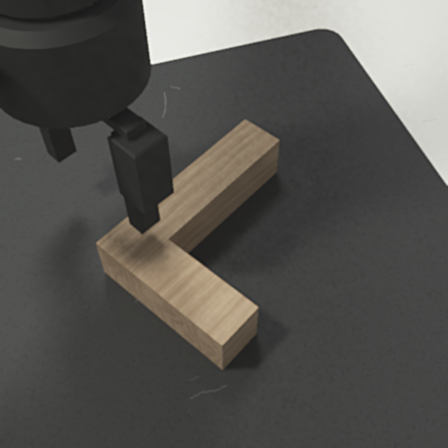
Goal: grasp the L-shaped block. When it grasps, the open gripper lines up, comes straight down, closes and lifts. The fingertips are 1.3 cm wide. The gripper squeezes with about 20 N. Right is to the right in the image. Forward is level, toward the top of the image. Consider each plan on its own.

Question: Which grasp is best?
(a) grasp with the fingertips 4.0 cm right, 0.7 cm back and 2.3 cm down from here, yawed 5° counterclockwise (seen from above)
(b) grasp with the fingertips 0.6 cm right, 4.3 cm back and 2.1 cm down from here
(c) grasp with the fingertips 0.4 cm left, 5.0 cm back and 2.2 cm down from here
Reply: (a)

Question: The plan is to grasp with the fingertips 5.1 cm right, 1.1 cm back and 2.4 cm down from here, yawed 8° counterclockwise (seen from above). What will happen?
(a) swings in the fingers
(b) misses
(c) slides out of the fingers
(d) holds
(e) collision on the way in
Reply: d

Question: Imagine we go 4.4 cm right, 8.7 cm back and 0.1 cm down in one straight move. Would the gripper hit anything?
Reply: No

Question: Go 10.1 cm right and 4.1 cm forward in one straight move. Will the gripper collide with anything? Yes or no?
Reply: No

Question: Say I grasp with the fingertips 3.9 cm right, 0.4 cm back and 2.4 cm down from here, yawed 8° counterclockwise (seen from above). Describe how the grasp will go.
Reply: It's held firmly, and lifts cleanly.

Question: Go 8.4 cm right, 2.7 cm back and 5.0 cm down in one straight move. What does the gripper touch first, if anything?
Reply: The L-shaped block

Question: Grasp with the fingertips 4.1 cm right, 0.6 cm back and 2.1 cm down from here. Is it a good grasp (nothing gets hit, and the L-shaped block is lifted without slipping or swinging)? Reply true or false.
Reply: true

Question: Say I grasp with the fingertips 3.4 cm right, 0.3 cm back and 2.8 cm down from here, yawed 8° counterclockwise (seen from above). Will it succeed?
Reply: Yes

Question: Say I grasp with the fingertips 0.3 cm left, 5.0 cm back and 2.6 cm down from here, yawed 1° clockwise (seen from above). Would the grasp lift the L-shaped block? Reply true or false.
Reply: false

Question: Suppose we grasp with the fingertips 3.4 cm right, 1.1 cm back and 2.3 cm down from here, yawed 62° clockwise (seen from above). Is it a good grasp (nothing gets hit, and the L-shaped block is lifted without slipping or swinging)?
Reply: No.

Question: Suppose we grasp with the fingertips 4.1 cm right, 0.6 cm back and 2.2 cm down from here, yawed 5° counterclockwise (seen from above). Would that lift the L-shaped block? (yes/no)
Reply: yes
